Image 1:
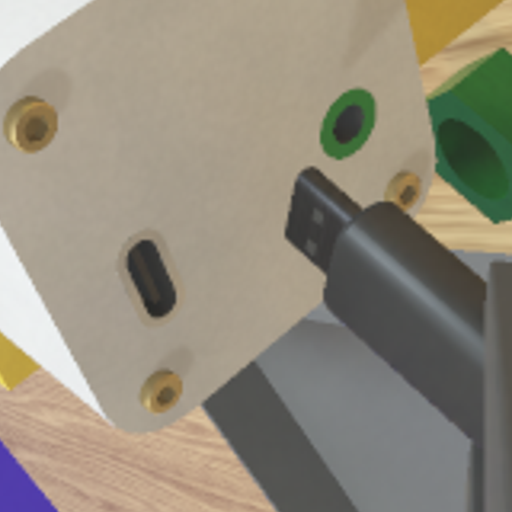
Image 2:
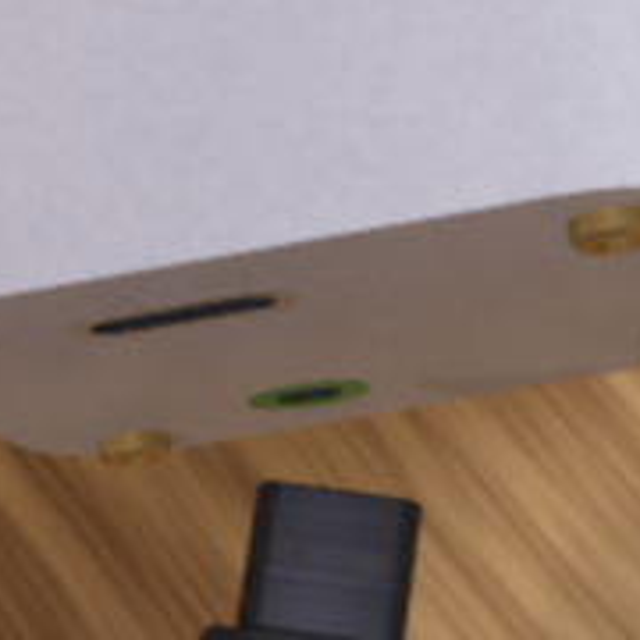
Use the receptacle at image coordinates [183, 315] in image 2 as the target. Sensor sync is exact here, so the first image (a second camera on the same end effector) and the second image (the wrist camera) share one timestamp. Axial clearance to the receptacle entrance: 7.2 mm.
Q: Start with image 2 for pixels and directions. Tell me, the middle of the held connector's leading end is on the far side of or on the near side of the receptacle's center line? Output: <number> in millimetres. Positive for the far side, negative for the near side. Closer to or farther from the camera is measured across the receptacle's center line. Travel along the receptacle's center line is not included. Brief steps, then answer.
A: Image 2: tip at [341, 491], receptacle at [183, 315]
Image 1: tip at [298, 201], receptacle at [151, 279]
Let g be the gap along the axis, d the offset away from image 2's camera, and s the offset to the right in image 2
s ≈ 6.7 mm
In image 2 it looks 9.4 mm out along the axis: 0.97 g + 0.22 d - 0.01 s = 9.4
In image 1 it looks -12.5 mm across the axis (down is positive): -0.82 d - 0.58 s = -12.5
Solving: g = 7.4 mm, d = 10.5 mm
So: 10.5
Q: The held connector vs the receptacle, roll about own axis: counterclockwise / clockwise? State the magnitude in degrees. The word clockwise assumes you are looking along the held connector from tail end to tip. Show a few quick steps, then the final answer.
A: Across its tip, its midline runs from [259, 480] to [422, 503]
Matched to the receptacle, that would run from [262, 483] to [421, 500]
So it's rolled about 16° clockwise
So: 16° clockwise
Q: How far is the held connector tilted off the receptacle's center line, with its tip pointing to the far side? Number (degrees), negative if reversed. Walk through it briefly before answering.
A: If it were straight, the held connector would be seen about 82° from end-on
It's seen about 84° from end-on
Its tail end leans 84 - 82 = 2° to the far side, so its tip points to the near side
So: -2
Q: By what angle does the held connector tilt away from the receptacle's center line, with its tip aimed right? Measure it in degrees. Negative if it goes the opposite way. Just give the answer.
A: 15
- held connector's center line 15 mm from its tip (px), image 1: [423, 313]
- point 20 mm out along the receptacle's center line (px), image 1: [305, 393]
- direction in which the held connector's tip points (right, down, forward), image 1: [-0.71, -0.64, 0.31]
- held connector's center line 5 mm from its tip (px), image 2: [325, 597]
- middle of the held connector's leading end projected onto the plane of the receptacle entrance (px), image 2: [325, 346]
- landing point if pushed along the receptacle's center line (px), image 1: [243, 166]
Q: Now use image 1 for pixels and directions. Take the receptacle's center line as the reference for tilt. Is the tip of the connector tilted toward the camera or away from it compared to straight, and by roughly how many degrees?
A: Toward the camera, 13°
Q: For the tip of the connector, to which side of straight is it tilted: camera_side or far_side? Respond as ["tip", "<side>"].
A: ["tip", "camera_side"]
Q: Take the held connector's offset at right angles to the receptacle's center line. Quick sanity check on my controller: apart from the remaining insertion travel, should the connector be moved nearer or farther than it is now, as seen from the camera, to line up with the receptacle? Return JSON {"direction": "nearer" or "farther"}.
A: {"direction": "nearer"}
